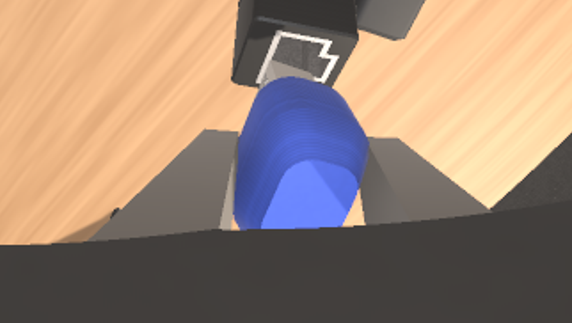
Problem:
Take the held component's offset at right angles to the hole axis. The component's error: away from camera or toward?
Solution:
Toward the camera.
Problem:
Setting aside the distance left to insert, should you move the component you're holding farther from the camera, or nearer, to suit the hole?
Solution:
Farther
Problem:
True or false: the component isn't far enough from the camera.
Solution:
True
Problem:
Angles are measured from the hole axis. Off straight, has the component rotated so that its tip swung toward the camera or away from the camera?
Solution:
Away from the camera
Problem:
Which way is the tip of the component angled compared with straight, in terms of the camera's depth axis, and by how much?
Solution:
Away from the camera, 34°
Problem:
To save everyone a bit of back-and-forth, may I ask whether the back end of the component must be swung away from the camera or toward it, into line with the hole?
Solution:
Away
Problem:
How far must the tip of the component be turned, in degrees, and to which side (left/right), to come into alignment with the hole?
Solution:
7 degrees, right
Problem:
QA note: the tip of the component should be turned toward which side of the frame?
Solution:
Right
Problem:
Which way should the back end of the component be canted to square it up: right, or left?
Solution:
It should be canted left.
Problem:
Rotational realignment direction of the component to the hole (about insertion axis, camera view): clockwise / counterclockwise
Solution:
counterclockwise
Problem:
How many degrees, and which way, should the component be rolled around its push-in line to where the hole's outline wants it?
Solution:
7° counterclockwise.
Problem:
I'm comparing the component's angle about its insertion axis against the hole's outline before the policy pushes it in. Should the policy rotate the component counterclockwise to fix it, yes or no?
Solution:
Yes.
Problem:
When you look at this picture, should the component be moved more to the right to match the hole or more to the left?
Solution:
right
